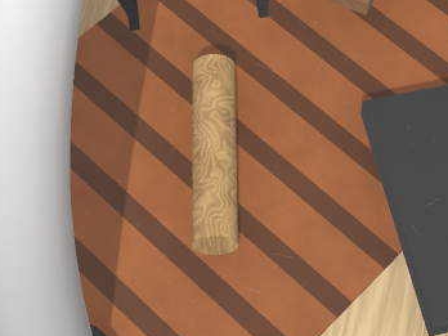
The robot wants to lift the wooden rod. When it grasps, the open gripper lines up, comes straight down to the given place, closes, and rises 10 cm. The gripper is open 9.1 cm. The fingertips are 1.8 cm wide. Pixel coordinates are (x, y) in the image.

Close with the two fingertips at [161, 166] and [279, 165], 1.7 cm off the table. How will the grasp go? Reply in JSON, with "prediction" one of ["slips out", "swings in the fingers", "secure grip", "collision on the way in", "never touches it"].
{"prediction": "secure grip"}
